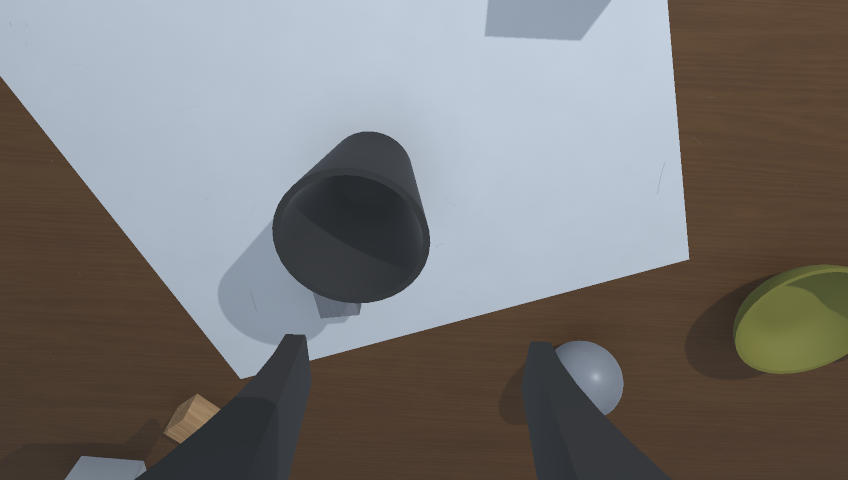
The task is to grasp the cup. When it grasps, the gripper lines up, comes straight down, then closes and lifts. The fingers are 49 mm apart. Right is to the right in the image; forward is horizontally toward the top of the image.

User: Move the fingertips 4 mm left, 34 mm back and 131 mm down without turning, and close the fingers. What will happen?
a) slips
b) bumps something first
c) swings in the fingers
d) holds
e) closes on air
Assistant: d

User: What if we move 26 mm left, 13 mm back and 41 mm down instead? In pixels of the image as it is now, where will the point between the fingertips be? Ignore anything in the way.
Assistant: [339, 296]

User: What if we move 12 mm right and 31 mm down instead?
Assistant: [460, 280]

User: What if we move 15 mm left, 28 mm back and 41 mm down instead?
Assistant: [375, 331]

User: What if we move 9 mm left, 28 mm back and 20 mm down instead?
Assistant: [389, 378]

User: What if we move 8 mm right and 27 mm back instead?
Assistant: [448, 436]

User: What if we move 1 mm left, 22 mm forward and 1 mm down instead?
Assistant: [410, 280]

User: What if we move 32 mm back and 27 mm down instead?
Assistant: [420, 371]
